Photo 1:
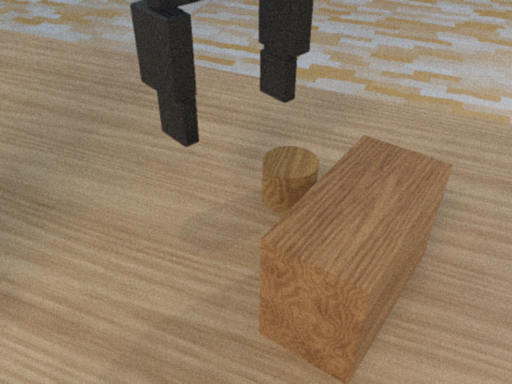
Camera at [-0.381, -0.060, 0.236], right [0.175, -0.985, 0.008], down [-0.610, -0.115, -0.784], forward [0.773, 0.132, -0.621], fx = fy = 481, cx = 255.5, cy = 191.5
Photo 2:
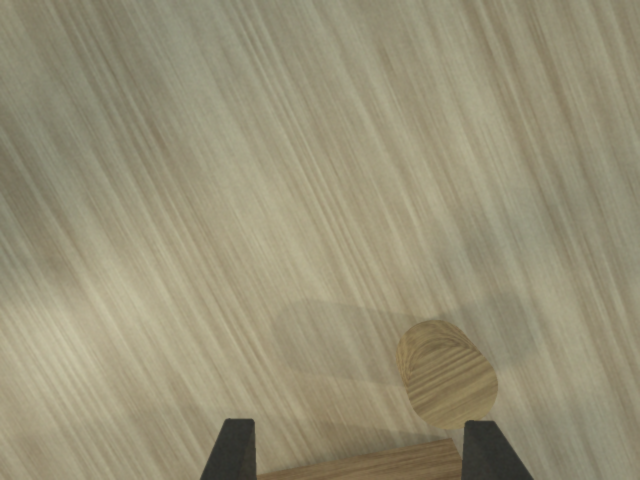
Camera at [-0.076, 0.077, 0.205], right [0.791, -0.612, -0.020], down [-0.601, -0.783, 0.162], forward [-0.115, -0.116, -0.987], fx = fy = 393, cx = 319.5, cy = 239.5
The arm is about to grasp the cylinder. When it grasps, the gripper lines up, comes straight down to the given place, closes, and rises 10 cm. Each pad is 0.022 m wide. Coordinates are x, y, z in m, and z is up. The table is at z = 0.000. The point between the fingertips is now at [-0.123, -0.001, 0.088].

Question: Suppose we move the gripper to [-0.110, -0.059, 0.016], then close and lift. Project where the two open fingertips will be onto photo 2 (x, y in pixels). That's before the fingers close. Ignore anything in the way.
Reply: [369, 422] and [499, 423]

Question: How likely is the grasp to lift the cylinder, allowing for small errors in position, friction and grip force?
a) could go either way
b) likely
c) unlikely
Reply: c

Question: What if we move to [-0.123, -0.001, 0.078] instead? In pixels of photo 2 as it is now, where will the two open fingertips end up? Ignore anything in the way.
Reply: [261, 431] and [452, 432]

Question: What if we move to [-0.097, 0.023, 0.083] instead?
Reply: [274, 346] and [480, 346]
